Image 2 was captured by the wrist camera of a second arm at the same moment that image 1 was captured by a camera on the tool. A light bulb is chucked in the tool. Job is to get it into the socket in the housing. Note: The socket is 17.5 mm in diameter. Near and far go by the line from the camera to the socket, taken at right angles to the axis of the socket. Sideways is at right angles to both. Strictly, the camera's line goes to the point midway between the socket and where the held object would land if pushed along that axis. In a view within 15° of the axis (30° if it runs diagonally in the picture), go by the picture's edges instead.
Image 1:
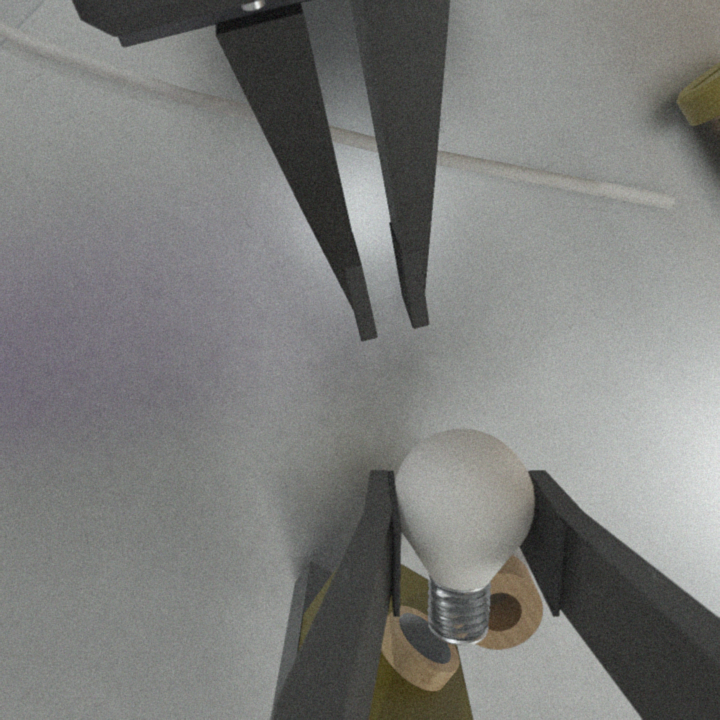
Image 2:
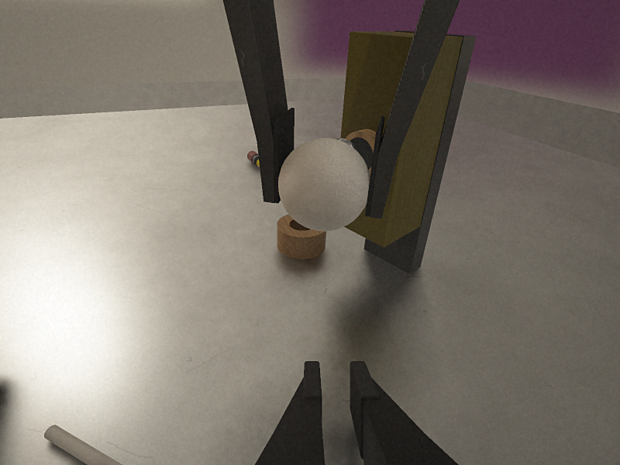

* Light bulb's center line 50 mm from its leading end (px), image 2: (318, 197)
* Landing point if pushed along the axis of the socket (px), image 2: (351, 150)
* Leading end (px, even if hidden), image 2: (340, 154)
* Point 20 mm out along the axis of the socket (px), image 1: (466, 584)
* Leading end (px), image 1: (457, 627)
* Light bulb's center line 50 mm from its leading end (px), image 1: (464, 457)
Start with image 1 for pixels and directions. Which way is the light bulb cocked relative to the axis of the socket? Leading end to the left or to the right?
Right
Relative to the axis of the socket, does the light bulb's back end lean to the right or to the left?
Left
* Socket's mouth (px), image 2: (359, 155)
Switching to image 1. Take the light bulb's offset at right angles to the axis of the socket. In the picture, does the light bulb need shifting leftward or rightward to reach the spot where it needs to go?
It needs shifting leftward.
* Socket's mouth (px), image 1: (425, 637)
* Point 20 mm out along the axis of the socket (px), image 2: (331, 164)
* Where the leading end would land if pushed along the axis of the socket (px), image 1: (441, 648)
